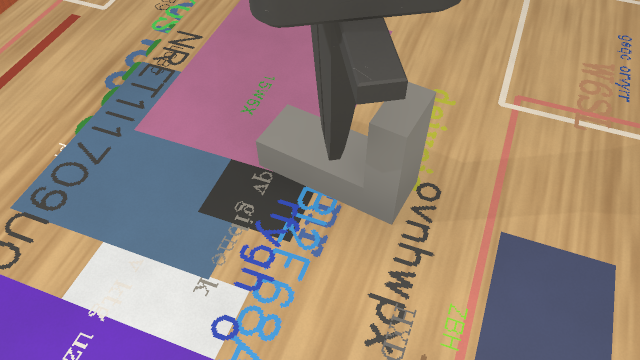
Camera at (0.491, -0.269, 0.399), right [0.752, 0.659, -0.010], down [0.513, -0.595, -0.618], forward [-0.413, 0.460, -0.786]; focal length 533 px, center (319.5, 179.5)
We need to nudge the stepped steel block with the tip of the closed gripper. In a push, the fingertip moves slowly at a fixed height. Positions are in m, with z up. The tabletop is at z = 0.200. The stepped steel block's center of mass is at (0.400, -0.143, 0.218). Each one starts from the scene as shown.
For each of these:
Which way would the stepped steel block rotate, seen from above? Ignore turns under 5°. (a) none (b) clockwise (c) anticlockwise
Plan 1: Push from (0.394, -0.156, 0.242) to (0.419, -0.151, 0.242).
c
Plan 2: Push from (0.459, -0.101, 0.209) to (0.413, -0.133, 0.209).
a
